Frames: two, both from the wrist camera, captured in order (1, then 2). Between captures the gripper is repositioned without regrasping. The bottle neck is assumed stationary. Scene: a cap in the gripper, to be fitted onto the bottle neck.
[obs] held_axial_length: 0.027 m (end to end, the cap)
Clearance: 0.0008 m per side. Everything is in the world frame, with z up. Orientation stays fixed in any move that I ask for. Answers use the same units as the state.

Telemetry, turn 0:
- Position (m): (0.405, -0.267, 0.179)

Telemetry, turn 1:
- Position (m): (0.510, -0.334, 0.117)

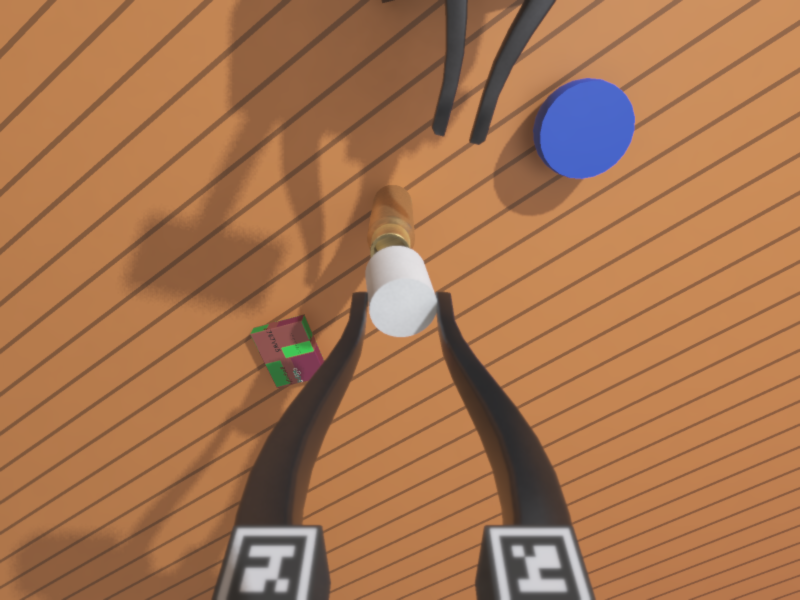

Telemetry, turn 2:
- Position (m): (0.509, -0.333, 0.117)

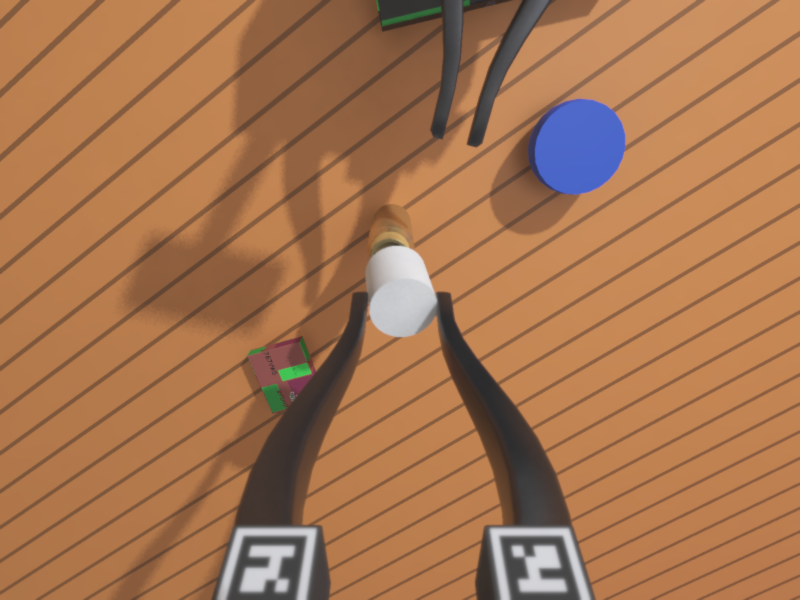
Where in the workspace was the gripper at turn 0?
(0.405, -0.267, 0.179)

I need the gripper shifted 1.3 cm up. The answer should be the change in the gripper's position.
(0.000, 0.000, 0.013)
